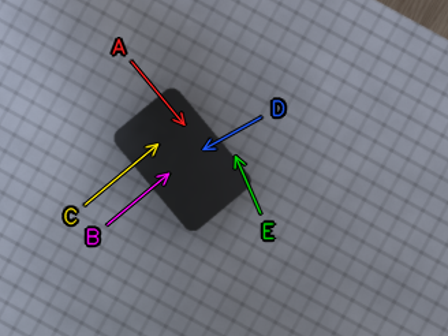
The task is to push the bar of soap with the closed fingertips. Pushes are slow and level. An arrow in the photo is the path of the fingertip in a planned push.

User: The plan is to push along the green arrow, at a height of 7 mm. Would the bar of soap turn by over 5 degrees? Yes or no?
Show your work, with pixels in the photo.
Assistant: The push goes from (260, 213) to (235, 156).
In the photo, it goes mostly up.
The center of mass is at (183, 160).
The push's line passes right of the center of mass.
Pushing up, right of the center of mass, turns it counterclockwise.
Answer: Yes
